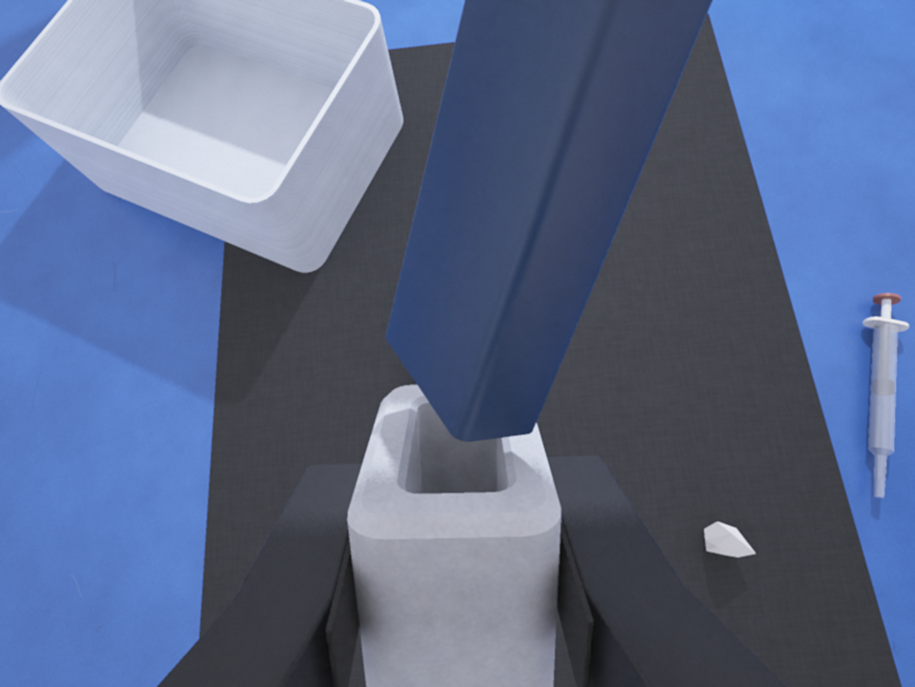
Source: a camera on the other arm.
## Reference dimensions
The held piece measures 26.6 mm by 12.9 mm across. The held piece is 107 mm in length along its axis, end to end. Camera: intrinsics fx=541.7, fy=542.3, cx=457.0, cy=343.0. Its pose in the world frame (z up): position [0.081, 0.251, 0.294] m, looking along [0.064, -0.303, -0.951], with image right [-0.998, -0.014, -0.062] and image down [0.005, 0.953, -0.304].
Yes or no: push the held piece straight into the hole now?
No. Swing the held piece's tail end 17° to the left and 9° away from the viewer, pivoting on its leading end. Twist it 29° clockwise, as seen from its tail end. Then guide it straight in.

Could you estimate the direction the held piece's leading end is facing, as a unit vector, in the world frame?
[0.30, 0.68, -0.67]

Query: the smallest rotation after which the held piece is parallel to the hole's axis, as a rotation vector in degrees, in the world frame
[7, 10, 14]

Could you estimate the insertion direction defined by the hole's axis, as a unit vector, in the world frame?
[0.00, 0.79, -0.61]
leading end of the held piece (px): (454, 378)
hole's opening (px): (456, 435)
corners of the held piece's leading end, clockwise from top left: (381, 332), (451, 332), (538, 433), (456, 443)
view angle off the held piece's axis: 59°
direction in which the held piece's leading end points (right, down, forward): [-0.26, 0.85, 0.45]

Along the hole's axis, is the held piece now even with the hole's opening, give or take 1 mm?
no
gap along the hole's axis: 9.4 mm
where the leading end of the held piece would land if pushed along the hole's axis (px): (455, 435)
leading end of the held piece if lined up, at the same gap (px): (455, 378)
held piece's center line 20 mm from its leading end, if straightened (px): (449, 241)
